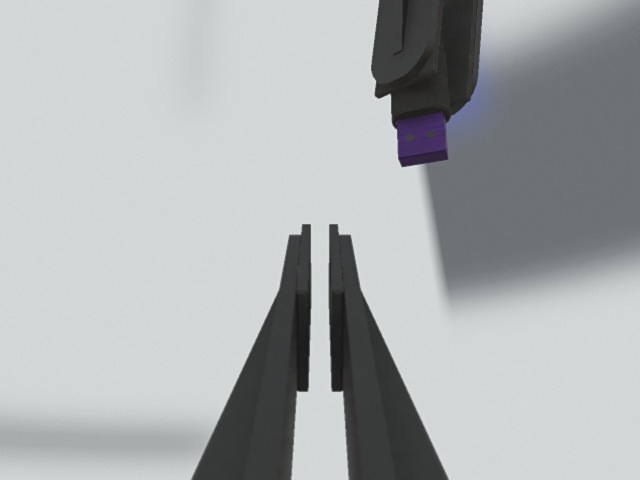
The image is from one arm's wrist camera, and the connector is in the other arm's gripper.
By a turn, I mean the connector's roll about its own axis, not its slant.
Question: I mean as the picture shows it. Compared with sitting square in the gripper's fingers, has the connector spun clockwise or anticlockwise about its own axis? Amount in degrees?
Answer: clockwise, 26°
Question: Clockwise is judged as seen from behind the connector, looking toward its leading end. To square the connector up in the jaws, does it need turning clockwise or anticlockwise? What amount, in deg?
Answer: clockwise, 26°
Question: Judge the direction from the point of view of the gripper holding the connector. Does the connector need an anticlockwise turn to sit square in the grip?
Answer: no
